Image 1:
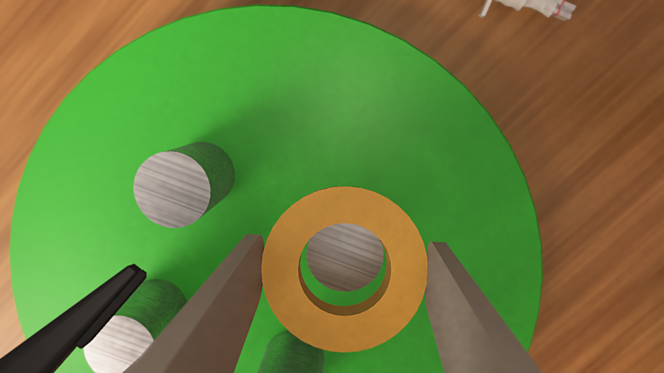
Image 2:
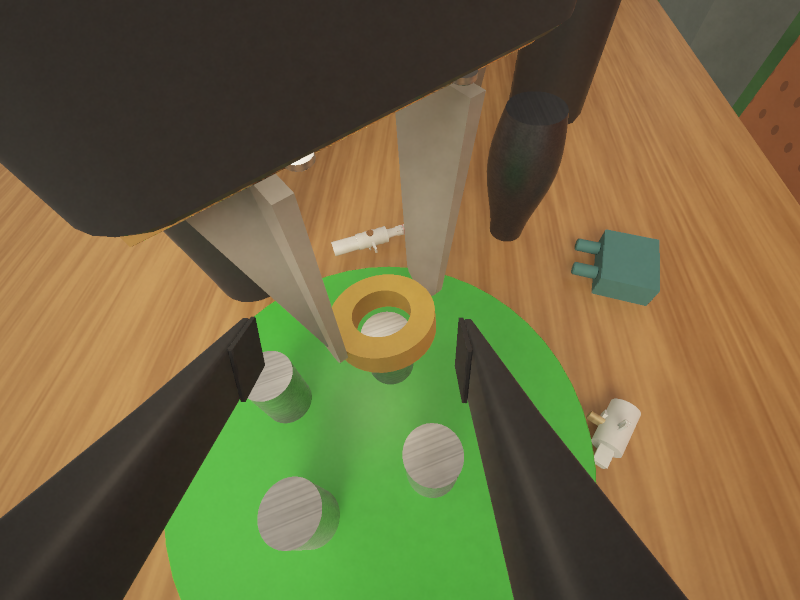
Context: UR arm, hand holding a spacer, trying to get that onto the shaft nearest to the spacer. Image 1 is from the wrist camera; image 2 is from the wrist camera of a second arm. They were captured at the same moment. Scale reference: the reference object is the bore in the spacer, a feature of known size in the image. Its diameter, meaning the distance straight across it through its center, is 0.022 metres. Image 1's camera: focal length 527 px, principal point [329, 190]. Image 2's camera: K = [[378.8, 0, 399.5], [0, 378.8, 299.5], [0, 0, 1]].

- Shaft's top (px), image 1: [344, 254]
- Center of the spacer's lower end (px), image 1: [343, 263]
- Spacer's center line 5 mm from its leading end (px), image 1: [344, 266]
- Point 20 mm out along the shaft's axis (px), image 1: [343, 281]
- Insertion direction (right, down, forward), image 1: [0.04, -0.18, 0.98]
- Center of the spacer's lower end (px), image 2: [385, 328]
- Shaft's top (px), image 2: [386, 333]
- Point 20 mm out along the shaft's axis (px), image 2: [381, 307]
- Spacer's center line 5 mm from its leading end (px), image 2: [383, 320]
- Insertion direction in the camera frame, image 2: [0.05, 0.54, 0.84]
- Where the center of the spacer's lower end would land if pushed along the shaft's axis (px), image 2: [386, 334]
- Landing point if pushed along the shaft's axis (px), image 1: [343, 256]

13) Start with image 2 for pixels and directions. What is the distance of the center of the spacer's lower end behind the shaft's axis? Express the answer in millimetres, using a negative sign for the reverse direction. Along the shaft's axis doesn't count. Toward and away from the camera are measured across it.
-1

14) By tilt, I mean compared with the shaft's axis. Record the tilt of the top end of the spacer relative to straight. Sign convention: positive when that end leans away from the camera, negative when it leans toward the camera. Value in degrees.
9.0°

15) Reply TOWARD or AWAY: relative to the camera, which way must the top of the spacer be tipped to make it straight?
TOWARD

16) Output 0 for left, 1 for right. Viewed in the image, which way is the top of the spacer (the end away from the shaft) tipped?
0

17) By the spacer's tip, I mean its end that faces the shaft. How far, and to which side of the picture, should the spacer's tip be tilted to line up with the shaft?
2.4° to the left

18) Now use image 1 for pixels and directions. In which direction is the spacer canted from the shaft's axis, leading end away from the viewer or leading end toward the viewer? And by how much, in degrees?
9.1 degrees away
